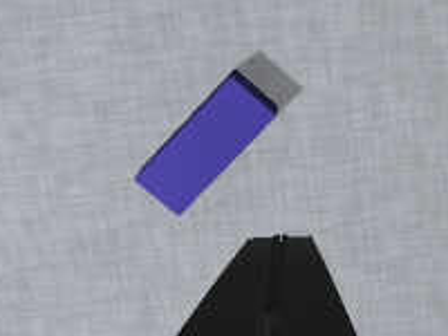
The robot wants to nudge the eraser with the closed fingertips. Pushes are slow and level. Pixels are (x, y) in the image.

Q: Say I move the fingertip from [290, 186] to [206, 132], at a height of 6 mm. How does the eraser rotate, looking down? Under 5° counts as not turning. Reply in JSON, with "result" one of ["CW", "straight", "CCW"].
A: {"result": "CCW"}
